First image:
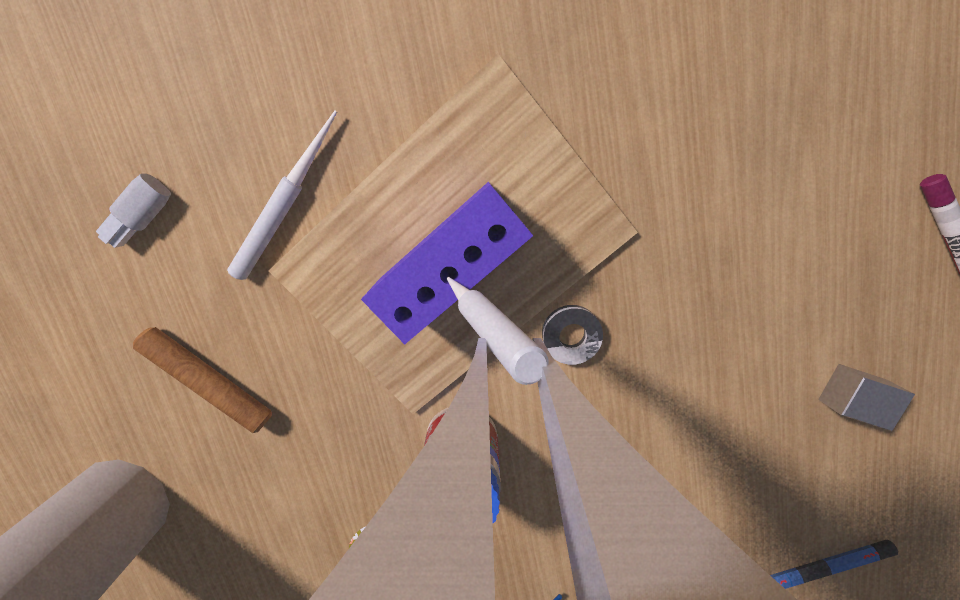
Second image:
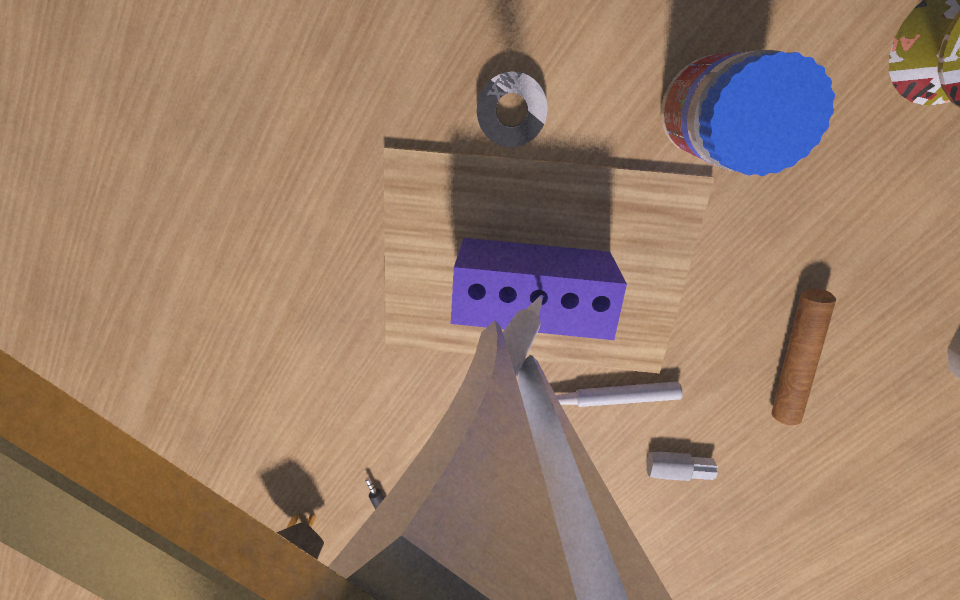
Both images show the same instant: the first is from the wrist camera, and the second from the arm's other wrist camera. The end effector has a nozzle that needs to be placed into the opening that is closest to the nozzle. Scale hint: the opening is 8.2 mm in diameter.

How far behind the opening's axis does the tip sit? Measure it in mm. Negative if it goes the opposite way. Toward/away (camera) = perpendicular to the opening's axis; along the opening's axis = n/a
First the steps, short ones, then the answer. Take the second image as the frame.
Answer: The second image: tip at (541, 296), opening at (538, 297)
The first image: tip at (448, 278), opening at (449, 275)
Let g be the gap along the axis, d the offset away from the second image's camera, and s the offset to the right in the second image
s ≈ 1.3 mm
In the second image it looks -0.5 mm out along the axis: 0.42 g + 0.91 d - 0.01 s = -0.5
In the first image it looks 0.2 mm across the axis (right is positive): -0.94 d - 0.34 s = 0.2
Solving: g = 0.3 mm, d = -0.7 mm
Answer: -0.7

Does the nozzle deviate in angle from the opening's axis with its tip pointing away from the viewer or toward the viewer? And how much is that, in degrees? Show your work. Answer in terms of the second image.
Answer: Tip at (541, 296)
50 mm back along its center line: (522, 328)
If it were straight, that would be at (547, 355)
The difference has a component of 26.0 px toward the viewer
At about 2.45 px/mm, that's 26.0 / 2.45 = 10.6 mm
Its back end leans asin(10.6 / 50) = 12° that way, so its tip points away from the viewer
Answer: away, 12°

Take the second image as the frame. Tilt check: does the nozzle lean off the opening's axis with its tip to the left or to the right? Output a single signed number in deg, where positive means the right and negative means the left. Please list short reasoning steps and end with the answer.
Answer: Tip at (541, 296)
50 mm back along its center line: (522, 328)
If it were straight, that would be at (547, 355)
The difference has a component of 22.0 px to the left
At about 2.84 px/mm, that's 22.0 / 2.84 = 7.7 mm
Its back end leans asin(7.7 / 50) = 9° that way, so its tip points to the right
Answer: 9
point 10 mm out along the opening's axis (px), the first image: (447, 280)
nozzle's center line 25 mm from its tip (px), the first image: (461, 292)
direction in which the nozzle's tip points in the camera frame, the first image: [-0.26, -0.26, 0.93]
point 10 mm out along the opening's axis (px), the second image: (539, 307)
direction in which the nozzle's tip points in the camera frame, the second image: [0.25, -0.23, 0.94]
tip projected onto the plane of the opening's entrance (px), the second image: (541, 296)
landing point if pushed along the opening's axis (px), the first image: (448, 278)

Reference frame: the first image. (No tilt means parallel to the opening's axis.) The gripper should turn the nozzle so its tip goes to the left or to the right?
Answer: So the tip goes to the right.

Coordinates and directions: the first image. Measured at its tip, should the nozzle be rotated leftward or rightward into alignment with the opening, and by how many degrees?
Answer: Rightward, 15°
